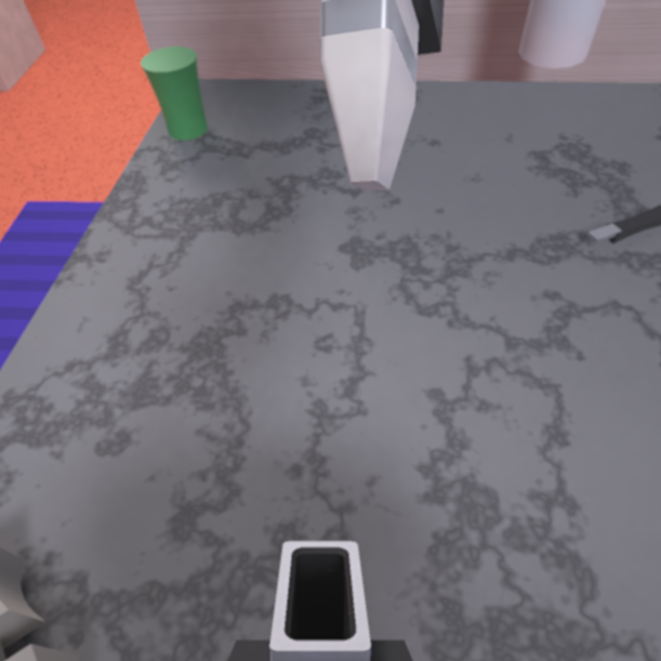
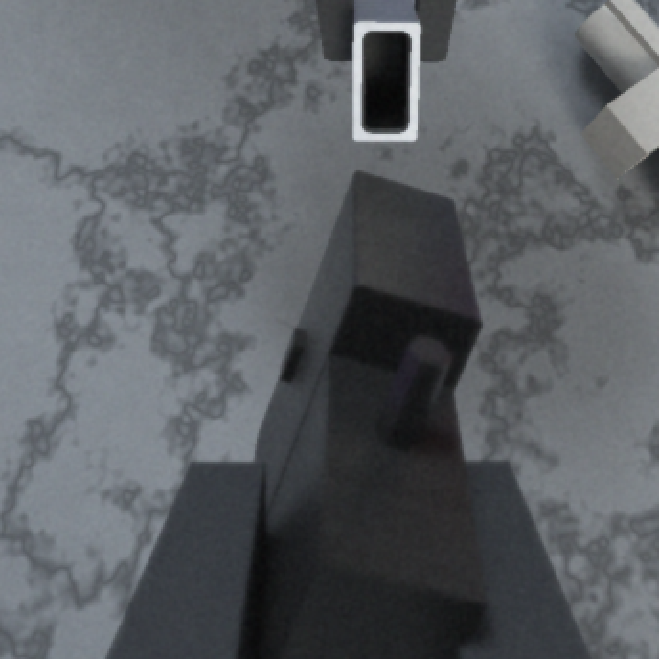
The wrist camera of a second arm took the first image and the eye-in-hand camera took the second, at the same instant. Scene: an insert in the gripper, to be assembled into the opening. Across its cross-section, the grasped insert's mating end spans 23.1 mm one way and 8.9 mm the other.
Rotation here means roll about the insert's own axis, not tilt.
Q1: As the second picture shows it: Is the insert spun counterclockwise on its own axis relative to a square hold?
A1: no
